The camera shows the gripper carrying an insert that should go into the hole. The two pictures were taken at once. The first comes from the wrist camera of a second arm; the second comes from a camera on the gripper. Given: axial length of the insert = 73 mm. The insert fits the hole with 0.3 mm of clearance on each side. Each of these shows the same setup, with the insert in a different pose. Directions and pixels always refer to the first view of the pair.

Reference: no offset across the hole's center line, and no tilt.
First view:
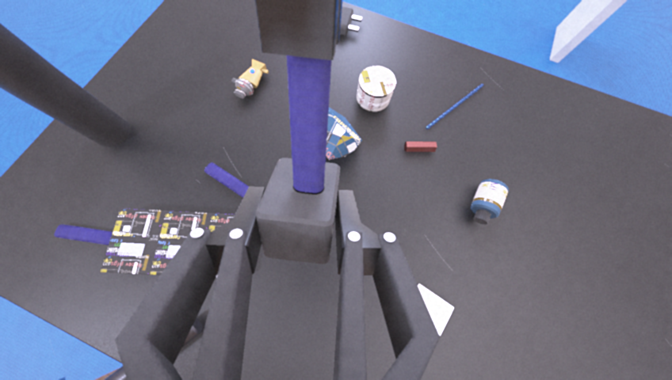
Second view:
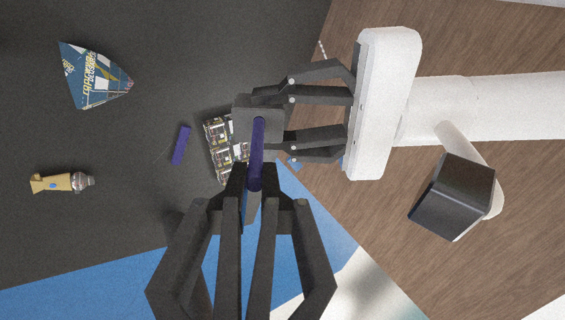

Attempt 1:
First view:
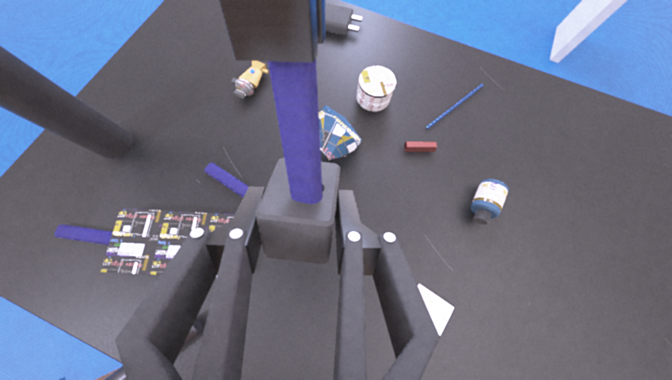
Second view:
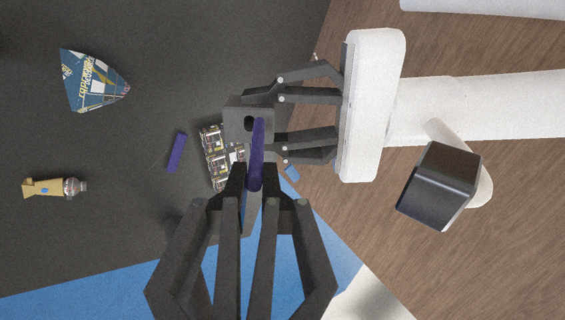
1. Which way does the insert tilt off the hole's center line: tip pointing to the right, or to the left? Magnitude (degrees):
4 deg right
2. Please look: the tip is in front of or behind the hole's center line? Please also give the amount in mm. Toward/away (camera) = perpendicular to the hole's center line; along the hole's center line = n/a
8.4 mm in front
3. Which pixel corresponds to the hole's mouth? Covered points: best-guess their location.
[308, 187]
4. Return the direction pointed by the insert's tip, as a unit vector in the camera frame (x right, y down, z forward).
[0.00, 0.73, 0.68]

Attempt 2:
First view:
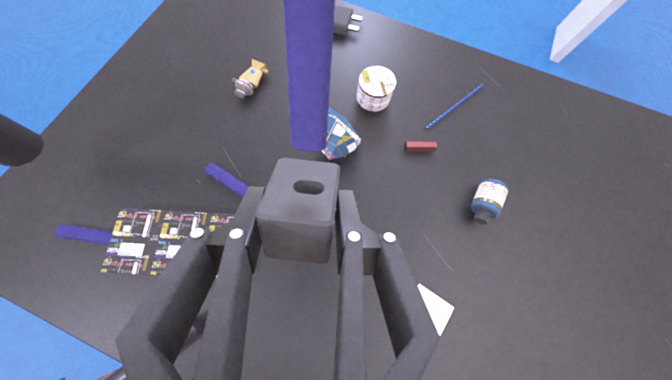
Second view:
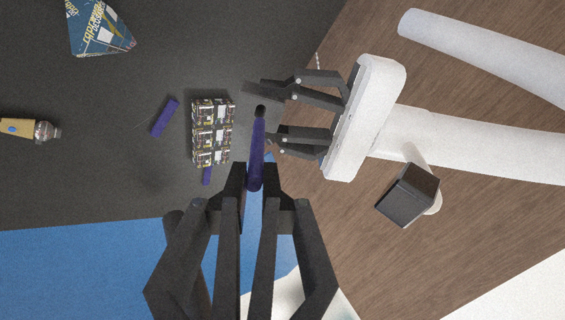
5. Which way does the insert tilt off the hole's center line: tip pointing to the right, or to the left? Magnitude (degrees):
0 deg
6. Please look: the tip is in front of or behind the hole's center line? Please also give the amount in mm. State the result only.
0.2 mm behind
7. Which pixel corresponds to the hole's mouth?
[308, 187]
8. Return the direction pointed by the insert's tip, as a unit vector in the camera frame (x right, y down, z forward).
[-0.08, 0.73, 0.68]
